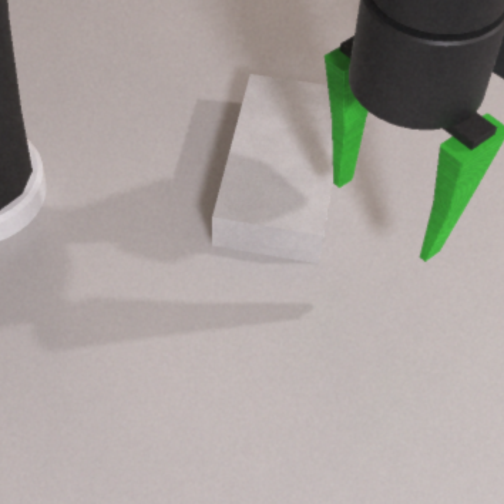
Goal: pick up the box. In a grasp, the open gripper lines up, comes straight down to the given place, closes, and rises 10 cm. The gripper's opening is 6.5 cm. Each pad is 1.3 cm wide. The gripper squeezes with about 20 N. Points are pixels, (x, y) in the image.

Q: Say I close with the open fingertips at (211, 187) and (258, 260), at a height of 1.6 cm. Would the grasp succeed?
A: No
